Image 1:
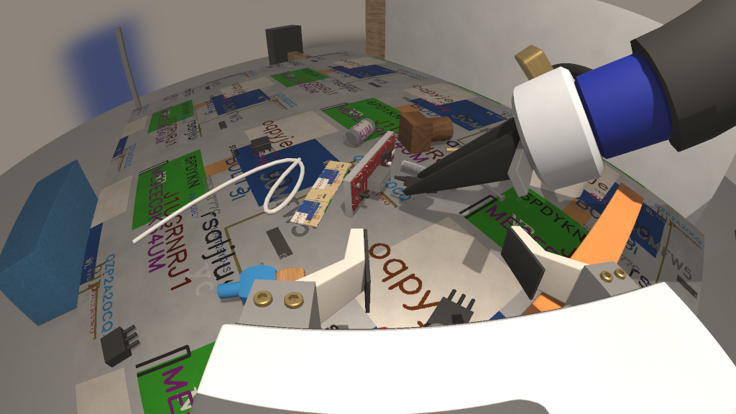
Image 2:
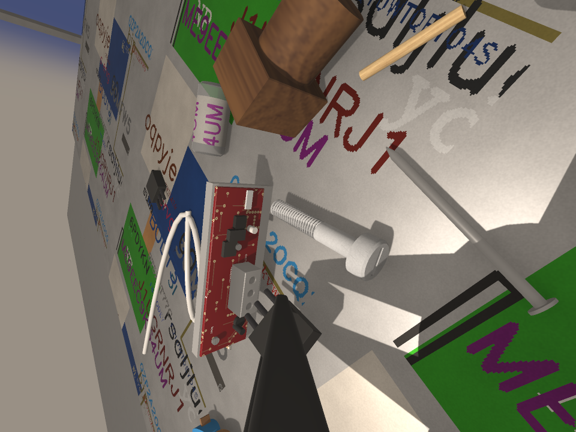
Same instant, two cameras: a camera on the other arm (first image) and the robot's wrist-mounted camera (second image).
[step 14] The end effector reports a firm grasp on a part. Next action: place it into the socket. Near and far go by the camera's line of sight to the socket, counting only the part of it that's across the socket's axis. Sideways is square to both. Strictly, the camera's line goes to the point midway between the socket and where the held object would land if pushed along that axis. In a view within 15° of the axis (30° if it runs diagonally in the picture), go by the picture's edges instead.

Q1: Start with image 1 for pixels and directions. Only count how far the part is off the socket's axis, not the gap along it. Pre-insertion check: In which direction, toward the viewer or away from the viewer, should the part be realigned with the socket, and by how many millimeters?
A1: Away from the viewer, 2 mm
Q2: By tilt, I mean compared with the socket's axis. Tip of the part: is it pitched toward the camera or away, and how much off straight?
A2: Away, 11°
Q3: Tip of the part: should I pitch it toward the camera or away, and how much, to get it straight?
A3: Toward, 11°
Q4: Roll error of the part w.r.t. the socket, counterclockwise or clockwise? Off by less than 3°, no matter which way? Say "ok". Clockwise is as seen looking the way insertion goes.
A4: Clockwise
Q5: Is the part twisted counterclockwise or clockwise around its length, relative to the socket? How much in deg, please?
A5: Clockwise, 32°
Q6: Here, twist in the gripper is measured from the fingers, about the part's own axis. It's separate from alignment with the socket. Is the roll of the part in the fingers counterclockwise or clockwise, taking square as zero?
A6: Clockwise
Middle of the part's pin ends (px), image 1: (398,177)
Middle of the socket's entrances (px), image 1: (385,180)
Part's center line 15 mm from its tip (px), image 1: (412,181)
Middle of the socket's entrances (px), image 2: (251,293)
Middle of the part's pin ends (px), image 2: (256,303)
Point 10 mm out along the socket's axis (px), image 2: (262,301)
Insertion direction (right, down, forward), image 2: [-0.68, -0.23, 0.70]
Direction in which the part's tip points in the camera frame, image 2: [-0.59, -0.41, 0.70]
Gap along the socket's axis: 0.013 m
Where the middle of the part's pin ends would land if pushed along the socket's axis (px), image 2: (242,292)
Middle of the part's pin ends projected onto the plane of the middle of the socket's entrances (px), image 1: (386,174)
